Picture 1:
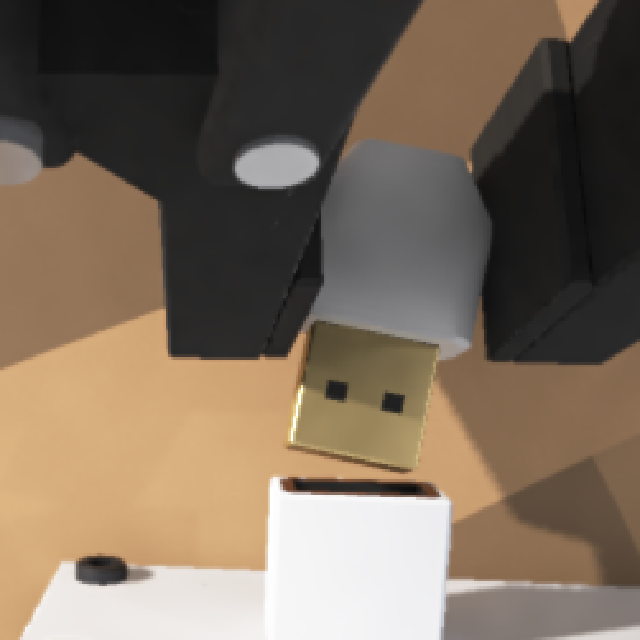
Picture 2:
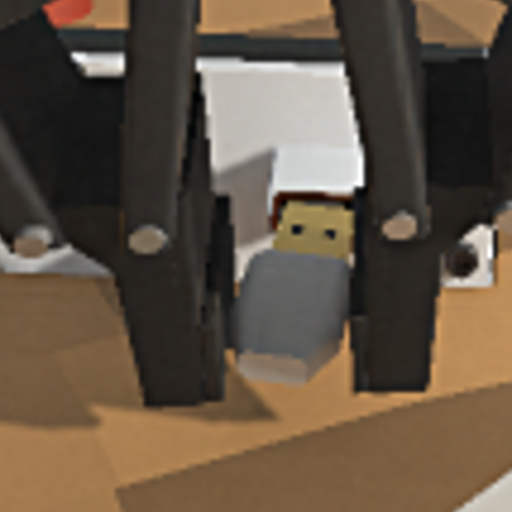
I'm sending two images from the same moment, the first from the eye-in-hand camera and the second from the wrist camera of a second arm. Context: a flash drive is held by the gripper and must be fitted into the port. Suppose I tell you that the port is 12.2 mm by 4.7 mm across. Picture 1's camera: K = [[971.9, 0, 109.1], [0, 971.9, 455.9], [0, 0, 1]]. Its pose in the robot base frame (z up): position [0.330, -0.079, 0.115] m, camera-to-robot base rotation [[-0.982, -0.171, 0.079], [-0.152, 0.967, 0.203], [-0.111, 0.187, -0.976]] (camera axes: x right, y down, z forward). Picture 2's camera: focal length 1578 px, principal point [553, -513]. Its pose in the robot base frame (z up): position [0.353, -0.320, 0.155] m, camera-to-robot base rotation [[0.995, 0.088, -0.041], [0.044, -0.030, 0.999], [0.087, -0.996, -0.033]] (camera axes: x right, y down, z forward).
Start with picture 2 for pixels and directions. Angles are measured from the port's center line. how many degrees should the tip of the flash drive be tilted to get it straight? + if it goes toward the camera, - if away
-18°

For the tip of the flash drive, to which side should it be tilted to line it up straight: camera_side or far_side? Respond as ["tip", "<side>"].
["tip", "far_side"]

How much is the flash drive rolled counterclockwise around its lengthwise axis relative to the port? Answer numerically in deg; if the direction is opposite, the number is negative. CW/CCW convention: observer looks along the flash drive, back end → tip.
2

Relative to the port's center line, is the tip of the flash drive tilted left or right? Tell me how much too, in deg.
right, 10 degrees

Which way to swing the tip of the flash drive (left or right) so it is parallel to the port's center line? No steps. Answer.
left

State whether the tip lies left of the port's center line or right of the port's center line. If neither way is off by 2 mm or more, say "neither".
neither

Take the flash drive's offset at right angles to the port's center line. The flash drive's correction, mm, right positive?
-1.2 mm

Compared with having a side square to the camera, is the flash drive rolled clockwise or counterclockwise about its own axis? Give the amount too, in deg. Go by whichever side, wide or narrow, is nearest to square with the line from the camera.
counterclockwise, 14 degrees

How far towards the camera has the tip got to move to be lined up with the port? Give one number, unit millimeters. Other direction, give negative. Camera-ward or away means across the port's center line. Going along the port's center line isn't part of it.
-1.0
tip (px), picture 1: [348, 459]
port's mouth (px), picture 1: [358, 487]
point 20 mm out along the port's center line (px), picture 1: [371, 275]
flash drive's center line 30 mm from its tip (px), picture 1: [407, 159]
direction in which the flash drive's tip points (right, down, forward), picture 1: [-0.22, 0.97, -0.09]
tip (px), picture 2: [322, 216]
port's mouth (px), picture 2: [315, 212]
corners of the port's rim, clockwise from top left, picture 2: [279, 197], [353, 200], [350, 227], [277, 225]
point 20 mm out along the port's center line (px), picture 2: [308, 276]
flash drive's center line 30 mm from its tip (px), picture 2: [272, 368]
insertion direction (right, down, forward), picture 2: [-0.10, -0.04, 0.99]
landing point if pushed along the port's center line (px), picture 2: [323, 207]
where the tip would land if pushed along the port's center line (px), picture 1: [346, 489]
